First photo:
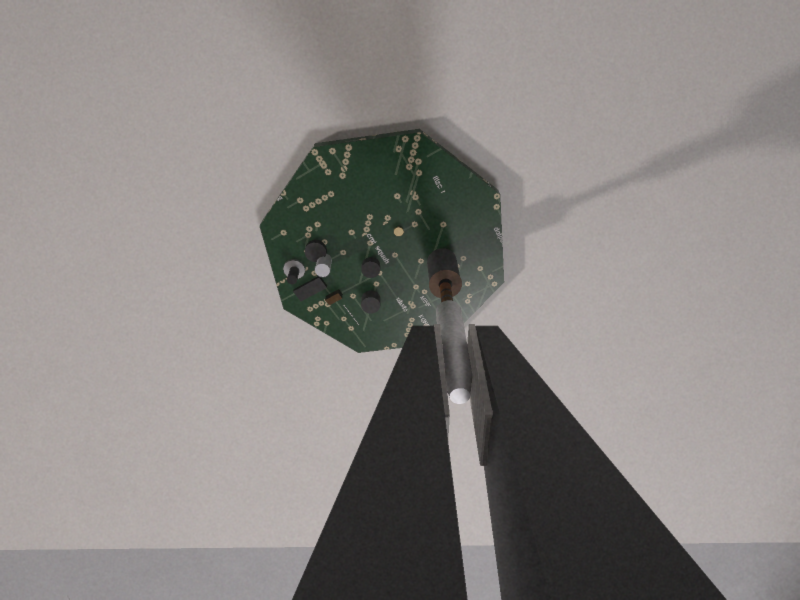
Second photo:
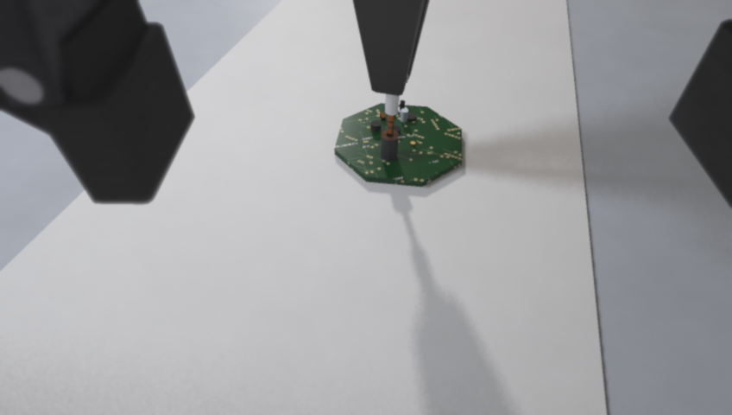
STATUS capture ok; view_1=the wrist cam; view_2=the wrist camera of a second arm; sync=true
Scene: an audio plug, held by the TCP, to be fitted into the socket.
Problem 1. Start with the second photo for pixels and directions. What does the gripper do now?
It's lined up and straight, so push it straight in.
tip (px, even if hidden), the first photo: (445,286)
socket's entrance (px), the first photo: (445,284)
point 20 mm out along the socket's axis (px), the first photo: (451,320)
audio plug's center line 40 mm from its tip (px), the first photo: (456,369)
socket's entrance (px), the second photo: (390,135)
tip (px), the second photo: (390,132)
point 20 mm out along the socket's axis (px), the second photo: (391,104)
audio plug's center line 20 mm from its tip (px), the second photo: (392,101)
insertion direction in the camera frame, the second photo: [-0.01, 0.71, 0.71]
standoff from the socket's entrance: 1.3 mm
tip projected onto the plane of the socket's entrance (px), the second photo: (390,134)
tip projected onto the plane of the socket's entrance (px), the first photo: (444,284)
